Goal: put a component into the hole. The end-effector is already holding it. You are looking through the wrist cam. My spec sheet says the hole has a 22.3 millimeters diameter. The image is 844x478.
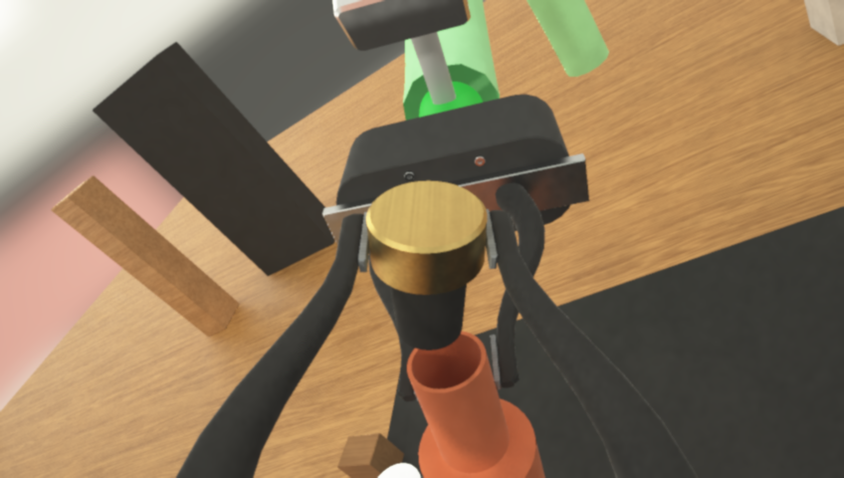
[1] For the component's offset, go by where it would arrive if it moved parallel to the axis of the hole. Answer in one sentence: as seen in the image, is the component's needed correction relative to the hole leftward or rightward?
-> Its needed correction is rightward.

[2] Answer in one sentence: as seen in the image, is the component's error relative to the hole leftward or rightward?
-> Its error is leftward.

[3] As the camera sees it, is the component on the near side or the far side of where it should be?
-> the far side

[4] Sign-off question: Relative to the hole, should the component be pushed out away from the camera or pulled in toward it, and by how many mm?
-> In toward the camera, 2 mm

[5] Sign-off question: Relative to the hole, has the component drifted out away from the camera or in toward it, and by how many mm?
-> Out away from the camera, 2 mm

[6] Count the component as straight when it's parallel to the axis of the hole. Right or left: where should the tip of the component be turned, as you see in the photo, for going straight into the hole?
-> right

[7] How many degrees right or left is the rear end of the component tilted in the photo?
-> 12° right.

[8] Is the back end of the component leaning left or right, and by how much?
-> Right, 12°

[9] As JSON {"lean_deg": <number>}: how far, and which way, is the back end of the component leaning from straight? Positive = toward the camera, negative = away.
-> {"lean_deg": 8}
